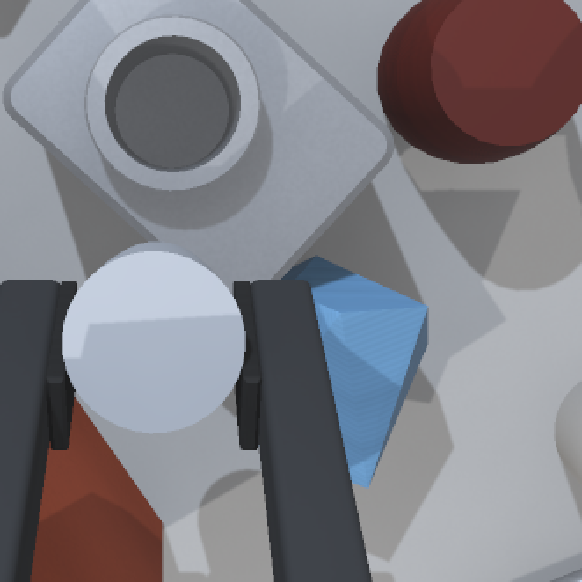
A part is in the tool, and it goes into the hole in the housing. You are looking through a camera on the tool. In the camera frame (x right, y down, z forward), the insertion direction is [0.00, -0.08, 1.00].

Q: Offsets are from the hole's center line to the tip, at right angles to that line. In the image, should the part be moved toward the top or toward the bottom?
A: Top

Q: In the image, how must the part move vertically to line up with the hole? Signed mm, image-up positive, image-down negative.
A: +29.3 mm

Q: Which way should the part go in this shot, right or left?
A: It should go right.

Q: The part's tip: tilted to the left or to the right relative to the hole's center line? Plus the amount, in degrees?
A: 0 deg

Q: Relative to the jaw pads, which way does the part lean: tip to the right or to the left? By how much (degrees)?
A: 0 deg
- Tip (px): (156, 303)
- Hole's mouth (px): (173, 104)
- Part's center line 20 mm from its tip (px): (155, 324)
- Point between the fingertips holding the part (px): (155, 313)
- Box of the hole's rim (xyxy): [105, 35, 240, 171]
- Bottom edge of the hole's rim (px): (172, 172)
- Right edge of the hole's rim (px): (240, 104)
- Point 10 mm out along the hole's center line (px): (173, 101)

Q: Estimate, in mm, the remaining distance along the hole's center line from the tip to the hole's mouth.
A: Can't tell exactly from nearly end-on: probably 0 to 13 mm. A look from the side would settle it.
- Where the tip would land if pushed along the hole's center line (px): (157, 296)
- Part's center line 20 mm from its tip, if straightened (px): (155, 325)
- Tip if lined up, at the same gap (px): (173, 102)
